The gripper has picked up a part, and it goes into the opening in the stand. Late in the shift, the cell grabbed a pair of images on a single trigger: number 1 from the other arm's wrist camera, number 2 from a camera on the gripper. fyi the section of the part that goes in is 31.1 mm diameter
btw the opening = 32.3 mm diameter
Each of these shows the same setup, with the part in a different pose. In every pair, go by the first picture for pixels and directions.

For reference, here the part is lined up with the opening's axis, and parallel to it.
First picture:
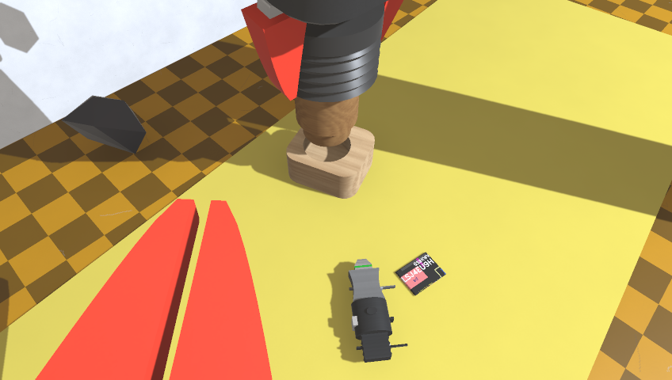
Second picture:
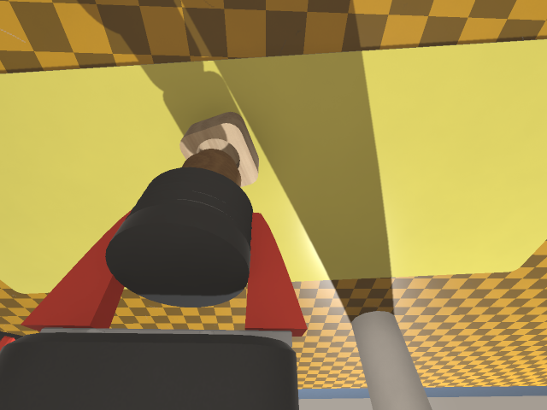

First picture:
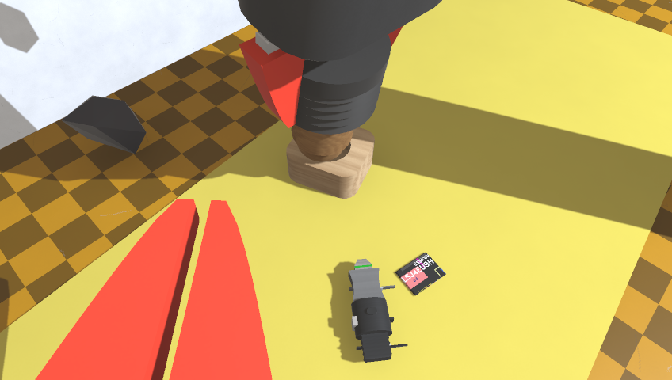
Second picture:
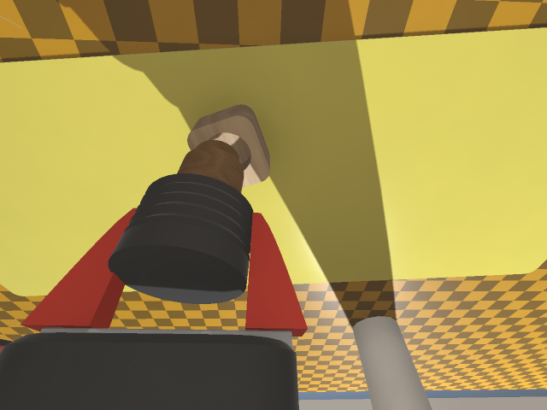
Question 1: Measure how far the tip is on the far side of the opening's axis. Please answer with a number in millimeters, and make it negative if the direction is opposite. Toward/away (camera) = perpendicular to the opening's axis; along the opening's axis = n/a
-4
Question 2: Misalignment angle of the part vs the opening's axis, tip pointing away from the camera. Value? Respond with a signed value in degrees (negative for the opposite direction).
9
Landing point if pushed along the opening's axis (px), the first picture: [320, 148]
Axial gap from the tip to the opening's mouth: 5 mm

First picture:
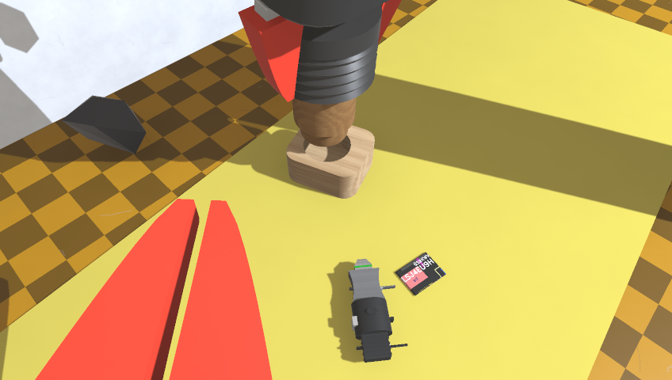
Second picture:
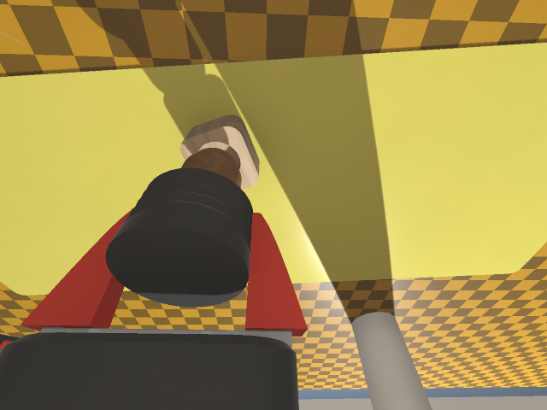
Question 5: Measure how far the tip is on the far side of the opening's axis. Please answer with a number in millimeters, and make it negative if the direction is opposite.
2
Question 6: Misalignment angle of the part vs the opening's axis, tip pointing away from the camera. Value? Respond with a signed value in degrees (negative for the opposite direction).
1
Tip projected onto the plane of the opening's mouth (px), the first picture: [324, 142]
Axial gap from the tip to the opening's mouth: 11 mm
